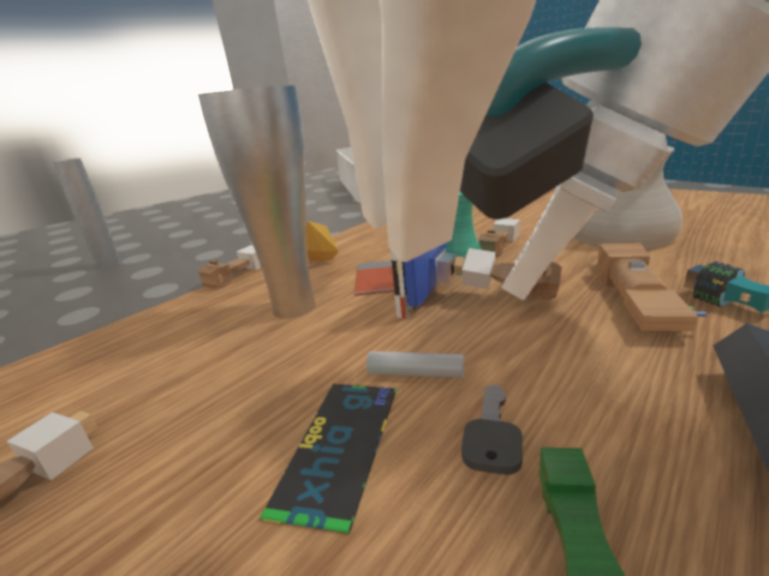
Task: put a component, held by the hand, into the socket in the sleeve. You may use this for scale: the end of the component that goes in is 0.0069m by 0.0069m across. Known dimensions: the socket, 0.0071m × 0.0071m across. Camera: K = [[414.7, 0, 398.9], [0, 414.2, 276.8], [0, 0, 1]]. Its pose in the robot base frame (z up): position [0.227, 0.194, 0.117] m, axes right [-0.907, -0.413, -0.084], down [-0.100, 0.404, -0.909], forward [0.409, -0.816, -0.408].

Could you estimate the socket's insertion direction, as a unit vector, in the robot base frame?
[1.00, 0.00, 0.00]

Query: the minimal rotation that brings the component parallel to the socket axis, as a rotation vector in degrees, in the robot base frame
[0, 7, -4]

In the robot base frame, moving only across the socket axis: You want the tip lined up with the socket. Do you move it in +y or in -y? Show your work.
Move down in the image ≈ 2.5 mm, along [0.00, 0.41, -0.91]
Move away from the camera ≈ -1.7 mm, along [0.00, -0.91, -0.41]
y: 2.5 × 0.41 + -1.7 × -0.91 = 2.6 mm
Answer: +y

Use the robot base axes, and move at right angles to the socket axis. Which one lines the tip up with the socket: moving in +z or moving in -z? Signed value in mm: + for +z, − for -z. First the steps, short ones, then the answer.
Move down in the image ≈ 2.5 mm, along [0.00, 0.41, -0.91]
Move away from the camera ≈ -1.7 mm, along [0.00, -0.91, -0.41]
z: 2.5 × -0.91 + -1.7 × -0.41 = -1.6 mm
Answer: -1.6

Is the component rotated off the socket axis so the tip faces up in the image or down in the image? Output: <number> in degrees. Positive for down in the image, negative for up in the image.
-5

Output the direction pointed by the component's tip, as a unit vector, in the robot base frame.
[0.99, 0.07, 0.12]

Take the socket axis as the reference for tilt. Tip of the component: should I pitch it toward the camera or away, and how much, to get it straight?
Away, 7°

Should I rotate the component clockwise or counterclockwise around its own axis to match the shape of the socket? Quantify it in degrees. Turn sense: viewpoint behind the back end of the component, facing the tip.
Hard to tell from this view: somewhere between 35° clockwise and 14° counterclockwise. I'd look again from closer, or from another side.

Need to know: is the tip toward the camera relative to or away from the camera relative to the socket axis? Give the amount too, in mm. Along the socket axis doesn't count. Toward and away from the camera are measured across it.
Hard to tell from this view: somewhere between 7.0 mm toward and 3.0 mm away. I'd look again from closer, or from another side.

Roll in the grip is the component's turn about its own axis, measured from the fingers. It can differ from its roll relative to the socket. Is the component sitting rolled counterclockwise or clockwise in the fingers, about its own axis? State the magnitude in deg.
Hard to tell from this view: somewhere between 2° clockwise and 47° counterclockwise. A closer look or another angle would help.
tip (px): (455, 264)
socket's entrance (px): (453, 268)
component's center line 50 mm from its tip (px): (542, 279)
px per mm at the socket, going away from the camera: 0.5
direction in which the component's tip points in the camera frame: [-0.94, -0.18, 0.30]
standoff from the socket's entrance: 0.6 mm
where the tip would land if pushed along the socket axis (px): (454, 264)
